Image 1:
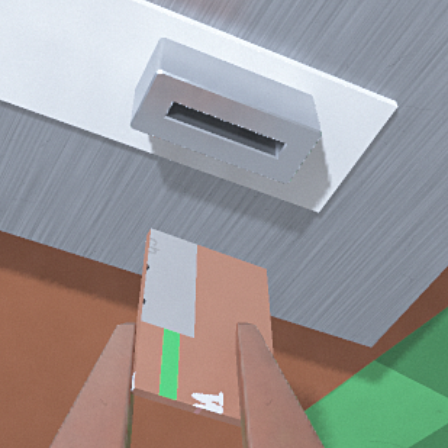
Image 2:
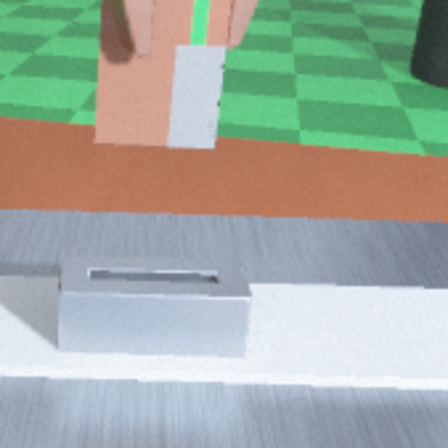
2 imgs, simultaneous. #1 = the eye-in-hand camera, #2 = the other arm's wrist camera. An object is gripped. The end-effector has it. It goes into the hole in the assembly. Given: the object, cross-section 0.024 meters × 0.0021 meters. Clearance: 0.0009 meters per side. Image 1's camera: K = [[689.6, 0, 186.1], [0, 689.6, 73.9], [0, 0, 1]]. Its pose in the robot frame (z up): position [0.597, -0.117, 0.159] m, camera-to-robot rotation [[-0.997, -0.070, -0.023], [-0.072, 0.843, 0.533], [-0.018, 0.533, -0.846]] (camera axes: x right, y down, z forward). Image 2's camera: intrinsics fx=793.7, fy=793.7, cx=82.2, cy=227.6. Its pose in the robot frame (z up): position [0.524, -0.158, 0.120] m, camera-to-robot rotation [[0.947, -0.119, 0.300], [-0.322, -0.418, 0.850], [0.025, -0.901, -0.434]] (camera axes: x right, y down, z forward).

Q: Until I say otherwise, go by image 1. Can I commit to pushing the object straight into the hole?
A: No. Shift the object 4 mm to the right and 10 mm toward the viewer. Then guide it straight in.
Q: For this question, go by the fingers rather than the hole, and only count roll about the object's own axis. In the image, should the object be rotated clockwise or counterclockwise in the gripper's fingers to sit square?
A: counterclockwise
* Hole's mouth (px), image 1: (226,130)
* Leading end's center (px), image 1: (207,251)
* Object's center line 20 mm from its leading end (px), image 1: (206,343)
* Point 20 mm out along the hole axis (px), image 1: (229,196)
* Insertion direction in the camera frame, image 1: [0.02, -0.53, 0.85]
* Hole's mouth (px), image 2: (153,275)
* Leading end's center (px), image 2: (154,144)
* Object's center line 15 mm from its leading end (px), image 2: (160,71)
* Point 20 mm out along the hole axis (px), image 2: (160,183)
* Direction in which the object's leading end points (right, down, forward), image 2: [-0.04, 0.90, 0.43]
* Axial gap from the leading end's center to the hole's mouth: 24 mm
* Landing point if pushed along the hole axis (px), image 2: (147,249)
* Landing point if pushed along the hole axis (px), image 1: (206,169)
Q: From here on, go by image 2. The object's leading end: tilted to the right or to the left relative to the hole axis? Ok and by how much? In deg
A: 1° left
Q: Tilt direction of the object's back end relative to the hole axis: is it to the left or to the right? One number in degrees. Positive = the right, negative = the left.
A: +1
